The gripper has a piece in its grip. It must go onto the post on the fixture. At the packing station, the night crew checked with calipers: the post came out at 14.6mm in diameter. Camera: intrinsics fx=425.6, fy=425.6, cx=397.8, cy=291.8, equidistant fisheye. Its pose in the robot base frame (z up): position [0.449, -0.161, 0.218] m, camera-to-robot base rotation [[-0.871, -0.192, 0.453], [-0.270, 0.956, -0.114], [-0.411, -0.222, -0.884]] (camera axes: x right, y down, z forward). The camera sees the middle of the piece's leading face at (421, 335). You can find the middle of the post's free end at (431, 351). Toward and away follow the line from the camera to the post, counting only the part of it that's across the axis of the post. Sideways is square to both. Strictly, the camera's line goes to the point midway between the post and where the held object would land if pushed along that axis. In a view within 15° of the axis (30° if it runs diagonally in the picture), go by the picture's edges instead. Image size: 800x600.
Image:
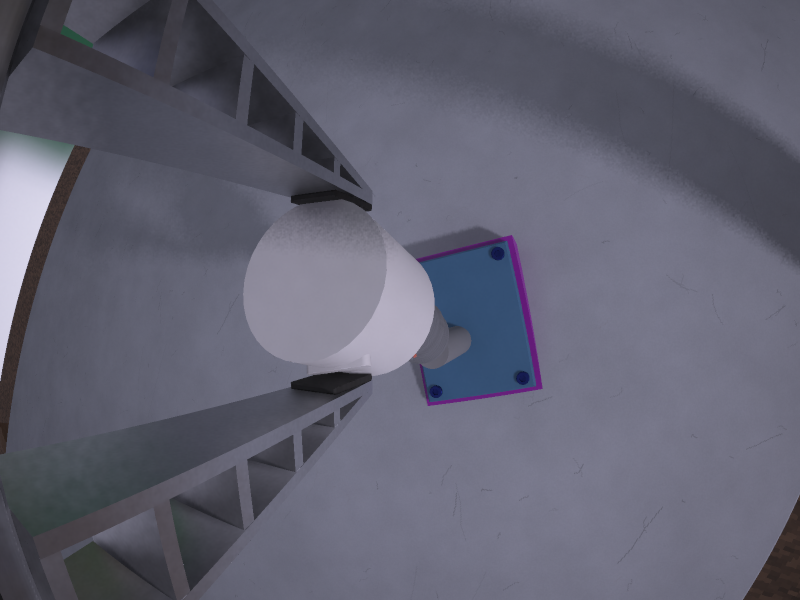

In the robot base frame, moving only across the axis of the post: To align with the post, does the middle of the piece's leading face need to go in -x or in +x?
-x
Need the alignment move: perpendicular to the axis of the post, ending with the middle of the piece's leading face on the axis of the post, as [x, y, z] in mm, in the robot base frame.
[-1.6, 7.5, -1.7]
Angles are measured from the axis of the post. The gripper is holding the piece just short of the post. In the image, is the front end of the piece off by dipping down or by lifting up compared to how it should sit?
down
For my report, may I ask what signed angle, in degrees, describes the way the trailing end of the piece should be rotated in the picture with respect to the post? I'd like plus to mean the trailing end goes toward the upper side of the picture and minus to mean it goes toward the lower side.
-14°
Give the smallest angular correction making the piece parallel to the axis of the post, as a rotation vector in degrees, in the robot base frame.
[-15, -4, -1]
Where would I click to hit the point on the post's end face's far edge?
(416, 357)
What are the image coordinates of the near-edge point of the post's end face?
(447, 345)
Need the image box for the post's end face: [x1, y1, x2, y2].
[415, 333, 448, 368]
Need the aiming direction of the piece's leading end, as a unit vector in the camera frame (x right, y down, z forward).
[0.37, 0.26, 0.89]
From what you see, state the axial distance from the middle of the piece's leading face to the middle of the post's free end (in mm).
12.5
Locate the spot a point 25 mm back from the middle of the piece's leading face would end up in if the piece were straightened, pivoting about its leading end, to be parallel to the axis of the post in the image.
(396, 342)
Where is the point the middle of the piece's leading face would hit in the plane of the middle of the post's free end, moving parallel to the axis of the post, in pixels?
(431, 332)
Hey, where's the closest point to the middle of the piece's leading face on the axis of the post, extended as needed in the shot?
(421, 355)
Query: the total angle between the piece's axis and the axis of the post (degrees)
15
